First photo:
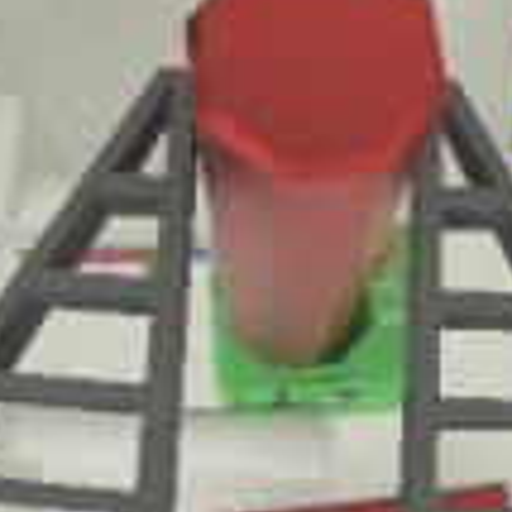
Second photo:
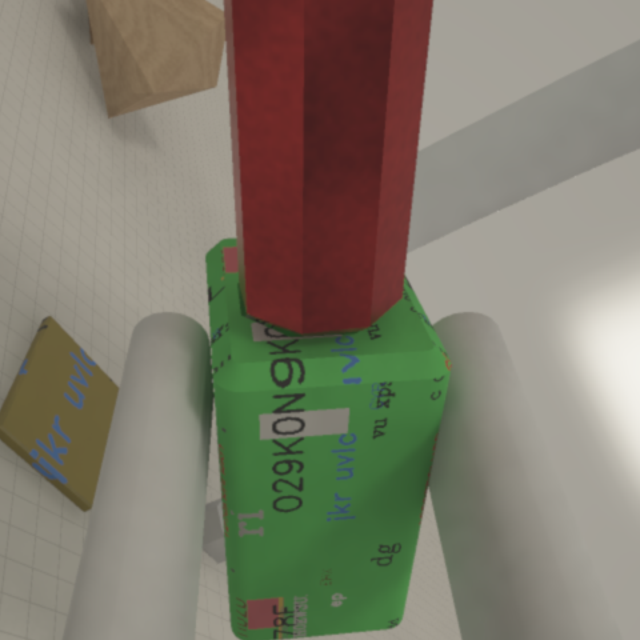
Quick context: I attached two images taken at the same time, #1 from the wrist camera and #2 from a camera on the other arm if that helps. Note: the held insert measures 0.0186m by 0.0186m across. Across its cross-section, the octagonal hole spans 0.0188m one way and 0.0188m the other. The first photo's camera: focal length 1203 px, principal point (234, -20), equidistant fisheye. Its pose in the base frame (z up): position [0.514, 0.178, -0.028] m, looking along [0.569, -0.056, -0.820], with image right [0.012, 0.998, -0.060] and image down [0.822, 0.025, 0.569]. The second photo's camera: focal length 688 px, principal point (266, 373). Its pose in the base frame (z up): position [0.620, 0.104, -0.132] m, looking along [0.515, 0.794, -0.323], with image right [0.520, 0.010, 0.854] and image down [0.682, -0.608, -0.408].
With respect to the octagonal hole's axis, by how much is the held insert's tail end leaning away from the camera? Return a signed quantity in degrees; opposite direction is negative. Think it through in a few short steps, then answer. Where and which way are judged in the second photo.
If it were straight, the held insert would be seen about 59° from end-on
It's seen about 60° from end-on
Its tail end leans 60 - 59 = 1° farther from the camera, so its tip points closer to the camera
Answer: 1
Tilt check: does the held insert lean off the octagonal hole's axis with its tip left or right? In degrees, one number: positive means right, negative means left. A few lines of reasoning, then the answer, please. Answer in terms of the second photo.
Tip at (318, 298)
30 mm back along its center line: (324, 27)
If it were straight, that would be at (329, 28)
The difference has a component of 5.4 px left
At about 10.43 px/mm, that's 5.4 / 10.43 = 0.5 mm
Its tail end leans asin(0.5 / 30) = 1° that way, so its tip points right
Answer: 1
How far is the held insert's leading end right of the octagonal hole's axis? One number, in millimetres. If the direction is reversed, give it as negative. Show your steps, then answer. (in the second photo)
Tip at (318, 298), octagonal hole at (311, 294)
Gap along the axis ≈ 2.0 mm
Pushed straight in, it lands at (317, 311)
Its miss has a component of 6.5 px right
Scale that way ≈ 7.93 px/mm
Offset = 6.5 / 7.93 = 0.8 mm
Answer: 0.8
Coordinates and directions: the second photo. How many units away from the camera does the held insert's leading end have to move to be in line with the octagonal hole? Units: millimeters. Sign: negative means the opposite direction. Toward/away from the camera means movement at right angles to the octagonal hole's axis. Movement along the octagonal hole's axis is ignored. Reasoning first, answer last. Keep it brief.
Tip at (318, 298), octagonal hole at (311, 294)
Gap along the axis ≈ 2.0 mm
Pushed straight in, it lands at (317, 311)
Its miss has a component of 17.0 px closer to the camera
Scale that way ≈ 4.16 px/mm
Offset = 17.0 / 4.16 = 4.1 mm
Answer: 4.1
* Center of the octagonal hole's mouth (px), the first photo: (311, 307)
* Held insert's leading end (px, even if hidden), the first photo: (285, 308)
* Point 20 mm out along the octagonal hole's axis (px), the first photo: (314, 286)
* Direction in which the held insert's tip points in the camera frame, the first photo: [0.02, 0.43, 0.90]
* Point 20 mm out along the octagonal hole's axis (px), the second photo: (317, 139)
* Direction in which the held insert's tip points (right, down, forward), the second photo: [0.02, 0.81, 0.59]
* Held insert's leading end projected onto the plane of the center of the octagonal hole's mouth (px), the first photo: (285, 310)
